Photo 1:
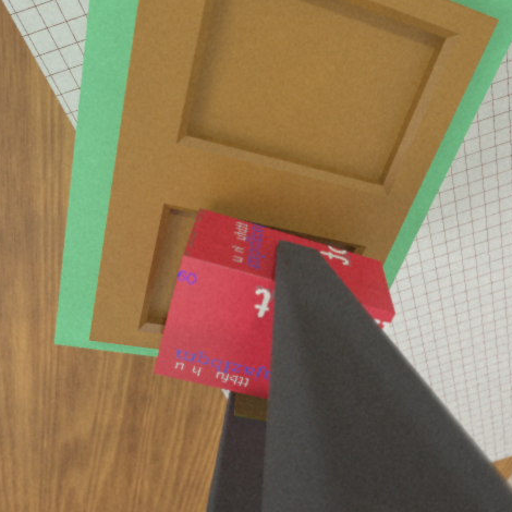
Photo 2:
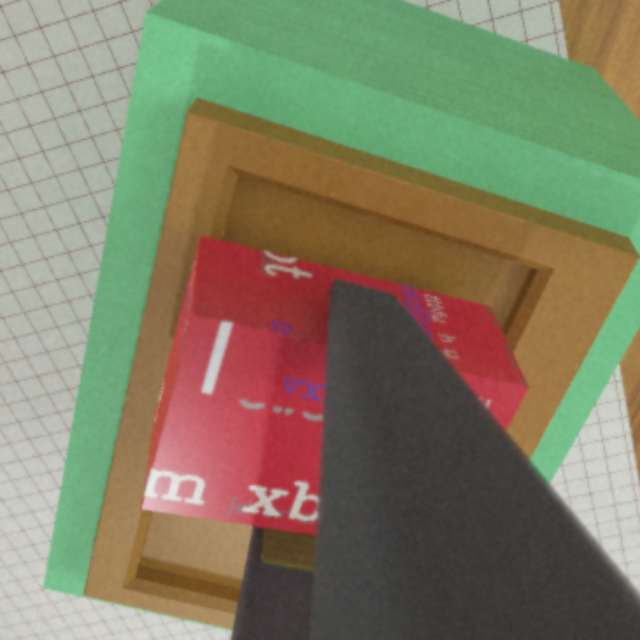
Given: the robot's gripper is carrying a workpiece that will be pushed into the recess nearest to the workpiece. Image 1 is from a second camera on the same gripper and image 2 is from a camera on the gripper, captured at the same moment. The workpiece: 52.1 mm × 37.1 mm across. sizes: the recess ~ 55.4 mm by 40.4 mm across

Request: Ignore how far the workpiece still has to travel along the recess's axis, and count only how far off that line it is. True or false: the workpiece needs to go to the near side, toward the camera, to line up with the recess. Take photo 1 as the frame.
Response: False

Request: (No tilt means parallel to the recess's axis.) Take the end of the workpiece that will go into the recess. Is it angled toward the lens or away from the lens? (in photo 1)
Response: Away from the lens

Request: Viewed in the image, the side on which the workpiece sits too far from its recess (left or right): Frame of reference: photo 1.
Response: Right

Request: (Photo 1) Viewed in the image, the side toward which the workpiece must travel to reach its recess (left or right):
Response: Left

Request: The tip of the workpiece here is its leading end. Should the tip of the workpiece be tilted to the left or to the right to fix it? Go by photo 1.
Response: The tip should be tilted to the left.
